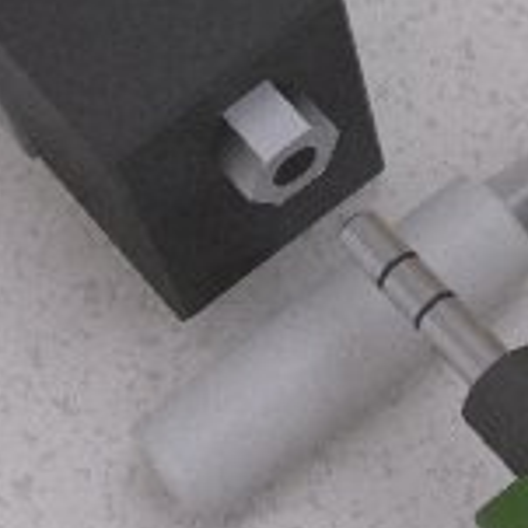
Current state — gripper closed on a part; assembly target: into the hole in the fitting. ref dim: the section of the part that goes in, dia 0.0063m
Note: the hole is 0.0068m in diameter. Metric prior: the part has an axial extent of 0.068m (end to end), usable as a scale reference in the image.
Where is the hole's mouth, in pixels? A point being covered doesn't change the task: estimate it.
(295, 166)
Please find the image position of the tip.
(355, 225)
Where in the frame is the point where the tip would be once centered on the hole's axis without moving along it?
(346, 223)
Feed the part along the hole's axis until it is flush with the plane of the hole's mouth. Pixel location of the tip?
(303, 169)
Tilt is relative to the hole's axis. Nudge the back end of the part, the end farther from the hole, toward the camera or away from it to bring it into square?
Away from it
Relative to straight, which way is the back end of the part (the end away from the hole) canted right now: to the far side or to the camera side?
Camera side
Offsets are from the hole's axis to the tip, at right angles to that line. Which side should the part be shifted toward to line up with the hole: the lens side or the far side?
the lens side
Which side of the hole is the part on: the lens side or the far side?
the far side
